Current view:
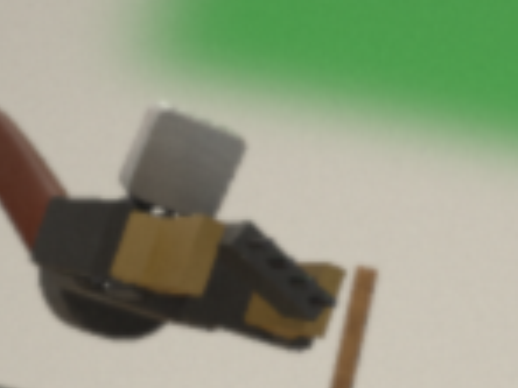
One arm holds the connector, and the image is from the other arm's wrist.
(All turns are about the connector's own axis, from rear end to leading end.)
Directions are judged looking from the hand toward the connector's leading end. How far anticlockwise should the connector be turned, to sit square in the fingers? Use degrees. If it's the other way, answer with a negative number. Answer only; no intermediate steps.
-21.1
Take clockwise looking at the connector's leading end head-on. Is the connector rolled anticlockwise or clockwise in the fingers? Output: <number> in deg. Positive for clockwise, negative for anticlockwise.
21.1
